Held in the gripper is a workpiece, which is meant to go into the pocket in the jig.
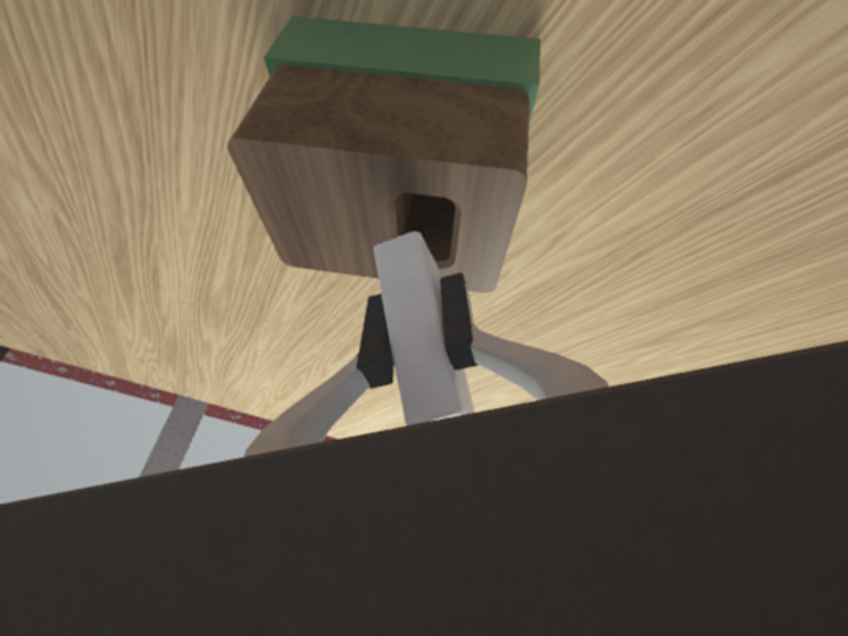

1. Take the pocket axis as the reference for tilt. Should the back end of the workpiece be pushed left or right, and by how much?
Left, 21°

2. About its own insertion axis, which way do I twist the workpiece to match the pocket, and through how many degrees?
Clockwise, through 17 degrees.

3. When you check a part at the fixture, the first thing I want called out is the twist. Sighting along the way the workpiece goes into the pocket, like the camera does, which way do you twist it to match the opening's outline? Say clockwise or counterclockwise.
clockwise

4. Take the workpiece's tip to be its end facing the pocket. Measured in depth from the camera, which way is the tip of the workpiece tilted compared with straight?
Toward the camera

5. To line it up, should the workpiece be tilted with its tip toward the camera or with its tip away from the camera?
Tilt it 3° with its tip away from the camera.

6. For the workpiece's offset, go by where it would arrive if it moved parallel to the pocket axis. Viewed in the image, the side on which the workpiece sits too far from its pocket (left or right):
Left
